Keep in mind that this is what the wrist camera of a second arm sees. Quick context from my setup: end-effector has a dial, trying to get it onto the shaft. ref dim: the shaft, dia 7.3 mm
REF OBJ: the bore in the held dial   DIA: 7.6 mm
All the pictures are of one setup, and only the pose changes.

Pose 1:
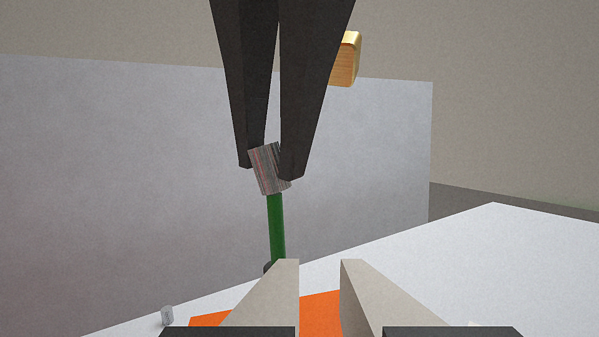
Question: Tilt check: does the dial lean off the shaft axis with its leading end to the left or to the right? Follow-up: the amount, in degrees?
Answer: 13.7° right
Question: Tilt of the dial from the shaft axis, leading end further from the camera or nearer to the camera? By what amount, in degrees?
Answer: 2.3° nearer
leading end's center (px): (276, 189)
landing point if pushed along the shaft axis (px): (277, 194)
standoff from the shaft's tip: 2 mm

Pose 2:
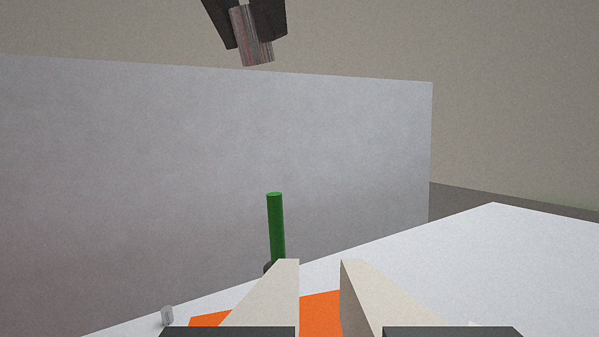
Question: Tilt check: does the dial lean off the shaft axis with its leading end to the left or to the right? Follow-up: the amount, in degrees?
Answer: 9.5° right
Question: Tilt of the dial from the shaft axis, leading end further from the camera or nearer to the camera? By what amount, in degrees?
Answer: 18.2° further
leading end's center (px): (259, 63)
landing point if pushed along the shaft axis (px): (268, 193)
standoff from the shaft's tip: 58 mm

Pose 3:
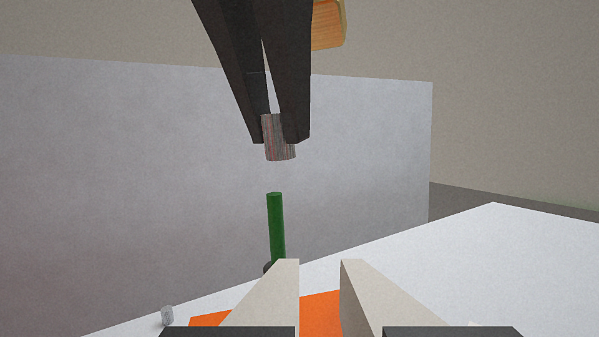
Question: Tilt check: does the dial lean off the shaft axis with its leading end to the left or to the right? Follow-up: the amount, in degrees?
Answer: 2.7° right
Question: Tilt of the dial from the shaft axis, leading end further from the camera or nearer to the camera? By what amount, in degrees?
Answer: 4.1° further
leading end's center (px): (281, 157)
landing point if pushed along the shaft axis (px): (283, 190)
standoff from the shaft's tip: 16 mm

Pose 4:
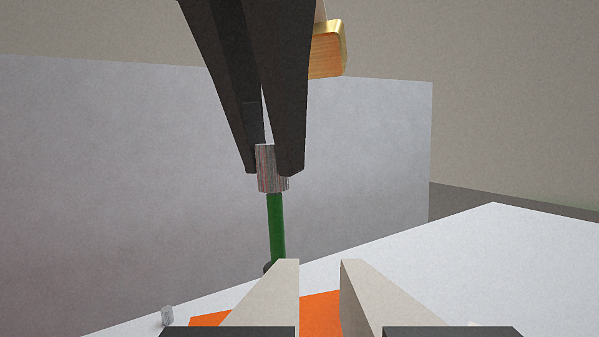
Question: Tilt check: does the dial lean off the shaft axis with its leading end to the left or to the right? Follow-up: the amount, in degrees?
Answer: 0.0°
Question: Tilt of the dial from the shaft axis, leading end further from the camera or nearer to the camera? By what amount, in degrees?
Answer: 0.0°
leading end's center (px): (273, 189)
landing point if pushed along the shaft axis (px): (274, 193)
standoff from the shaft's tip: 2 mm

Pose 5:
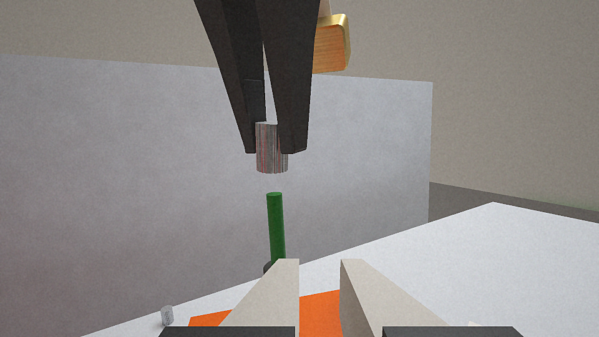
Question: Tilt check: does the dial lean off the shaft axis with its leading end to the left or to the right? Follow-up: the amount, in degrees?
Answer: 3.4° left
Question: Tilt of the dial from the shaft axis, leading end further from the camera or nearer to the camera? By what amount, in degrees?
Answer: 7.1° further
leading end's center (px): (272, 169)
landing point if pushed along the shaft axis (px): (274, 193)
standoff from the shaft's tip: 11 mm

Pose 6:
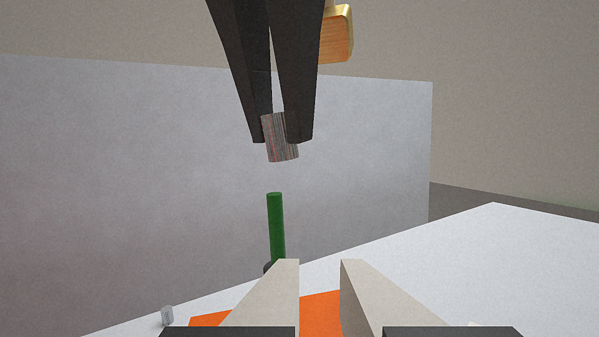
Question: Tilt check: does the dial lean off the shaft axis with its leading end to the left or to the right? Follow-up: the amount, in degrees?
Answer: 6.7° right
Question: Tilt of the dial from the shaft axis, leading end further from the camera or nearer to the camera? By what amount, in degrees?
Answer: 0.8° further
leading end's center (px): (284, 159)
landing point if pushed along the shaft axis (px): (286, 191)
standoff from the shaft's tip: 16 mm

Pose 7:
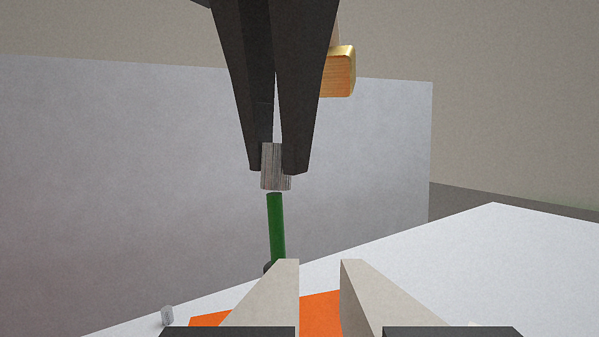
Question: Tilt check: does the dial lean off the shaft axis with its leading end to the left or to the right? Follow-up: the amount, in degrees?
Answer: 6.9° left
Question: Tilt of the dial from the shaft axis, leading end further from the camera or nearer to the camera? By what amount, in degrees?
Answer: 5.2° nearer
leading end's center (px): (275, 188)
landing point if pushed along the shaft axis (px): (275, 192)
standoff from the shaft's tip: 2 mm

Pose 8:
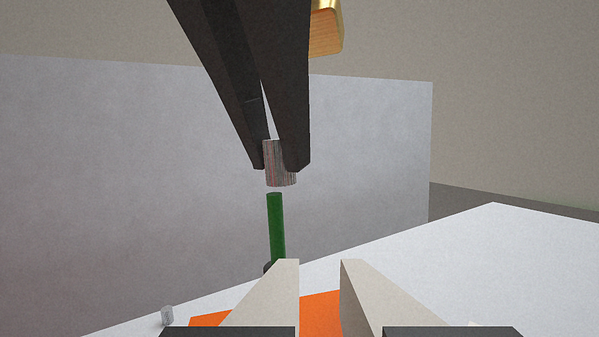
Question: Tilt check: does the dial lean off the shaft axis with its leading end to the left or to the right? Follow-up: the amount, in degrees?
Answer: 1.3° right
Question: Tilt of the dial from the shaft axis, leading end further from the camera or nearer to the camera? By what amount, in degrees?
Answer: 0.4° nearer
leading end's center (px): (281, 183)
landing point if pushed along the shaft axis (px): (282, 191)
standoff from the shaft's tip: 4 mm
